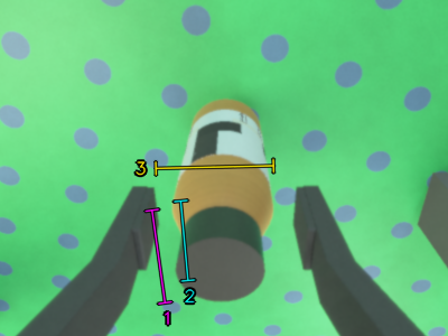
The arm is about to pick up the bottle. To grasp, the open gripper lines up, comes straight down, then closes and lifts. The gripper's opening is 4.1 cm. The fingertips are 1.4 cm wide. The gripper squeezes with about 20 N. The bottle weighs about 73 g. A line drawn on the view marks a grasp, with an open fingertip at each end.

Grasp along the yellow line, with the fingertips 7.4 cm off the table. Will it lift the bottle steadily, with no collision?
No
